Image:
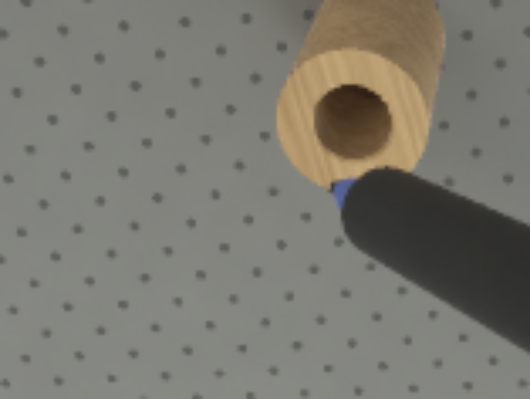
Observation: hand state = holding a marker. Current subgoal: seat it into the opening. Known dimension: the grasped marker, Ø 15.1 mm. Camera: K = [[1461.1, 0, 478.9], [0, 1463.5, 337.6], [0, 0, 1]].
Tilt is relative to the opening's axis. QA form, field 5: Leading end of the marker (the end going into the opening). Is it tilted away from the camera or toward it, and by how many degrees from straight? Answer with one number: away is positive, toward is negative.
20.6°
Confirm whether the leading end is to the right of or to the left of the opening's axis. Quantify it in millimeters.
0.2 mm right
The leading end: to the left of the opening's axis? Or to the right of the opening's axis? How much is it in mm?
0.2 mm right
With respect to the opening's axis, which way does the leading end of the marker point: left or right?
left
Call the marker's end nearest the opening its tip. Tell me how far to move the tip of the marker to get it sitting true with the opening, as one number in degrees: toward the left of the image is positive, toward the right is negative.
-21.7°
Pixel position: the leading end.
(333, 185)
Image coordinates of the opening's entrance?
(352, 123)
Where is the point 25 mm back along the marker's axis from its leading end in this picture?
(384, 212)
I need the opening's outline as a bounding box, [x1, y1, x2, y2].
[313, 85, 391, 160]
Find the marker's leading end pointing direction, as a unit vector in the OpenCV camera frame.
[-0.42, -0.27, 0.87]
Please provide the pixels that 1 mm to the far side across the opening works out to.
4.7
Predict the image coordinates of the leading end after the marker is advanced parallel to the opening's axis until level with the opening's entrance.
(353, 123)
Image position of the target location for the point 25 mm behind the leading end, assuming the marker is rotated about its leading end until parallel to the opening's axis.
(314, 245)
